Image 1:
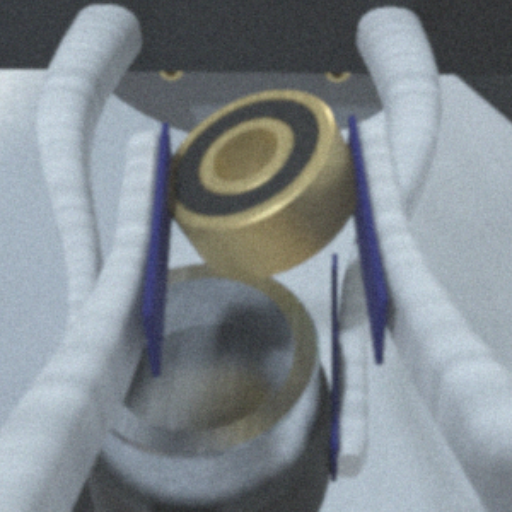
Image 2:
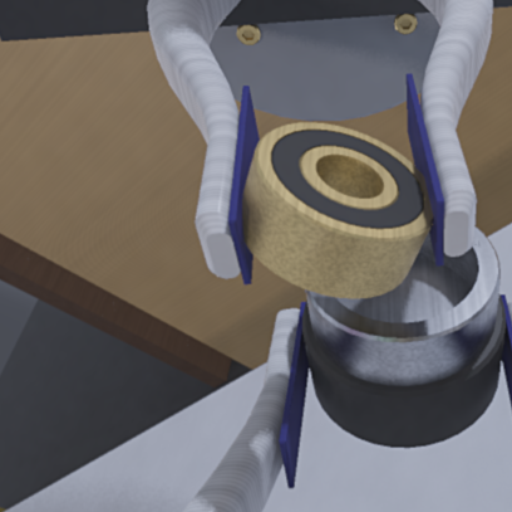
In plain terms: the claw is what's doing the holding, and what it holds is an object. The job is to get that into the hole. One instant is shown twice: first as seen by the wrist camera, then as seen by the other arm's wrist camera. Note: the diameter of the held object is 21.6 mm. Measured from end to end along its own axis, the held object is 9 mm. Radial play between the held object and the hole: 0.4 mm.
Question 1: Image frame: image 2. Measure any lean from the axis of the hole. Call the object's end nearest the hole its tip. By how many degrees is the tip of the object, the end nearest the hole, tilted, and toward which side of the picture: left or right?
22.6° to the left
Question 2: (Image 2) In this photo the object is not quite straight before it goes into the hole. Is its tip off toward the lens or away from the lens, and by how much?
Toward the lens, 2.1°
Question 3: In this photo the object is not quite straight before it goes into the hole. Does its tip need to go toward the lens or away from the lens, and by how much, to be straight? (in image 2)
Away from the lens, 2.1°
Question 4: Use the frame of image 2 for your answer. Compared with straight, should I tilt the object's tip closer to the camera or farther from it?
Farther from the camera.
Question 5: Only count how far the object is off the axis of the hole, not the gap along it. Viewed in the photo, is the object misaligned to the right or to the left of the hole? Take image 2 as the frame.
Left
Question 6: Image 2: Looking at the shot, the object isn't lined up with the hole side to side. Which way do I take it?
Right
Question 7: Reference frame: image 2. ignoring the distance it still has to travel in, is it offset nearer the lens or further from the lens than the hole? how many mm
nearer the lens, 9 mm
